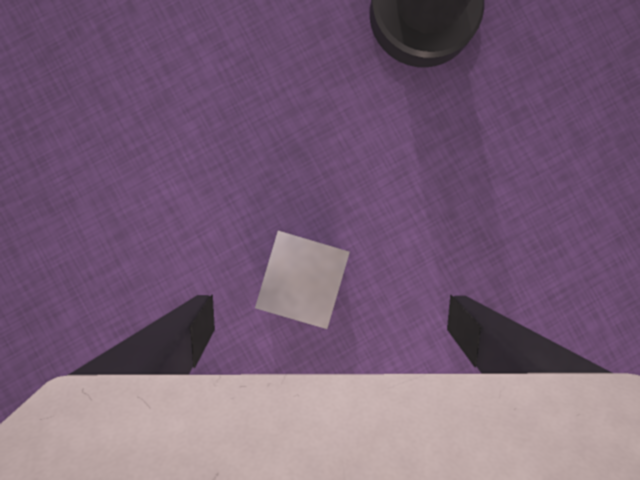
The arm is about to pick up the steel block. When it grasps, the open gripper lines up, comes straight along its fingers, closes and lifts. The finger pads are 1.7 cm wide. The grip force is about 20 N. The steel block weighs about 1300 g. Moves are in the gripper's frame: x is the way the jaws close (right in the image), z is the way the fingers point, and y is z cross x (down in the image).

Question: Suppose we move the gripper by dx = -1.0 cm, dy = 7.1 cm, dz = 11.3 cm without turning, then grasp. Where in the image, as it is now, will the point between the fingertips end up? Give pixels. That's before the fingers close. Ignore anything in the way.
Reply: (309, 335)

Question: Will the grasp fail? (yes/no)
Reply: yes
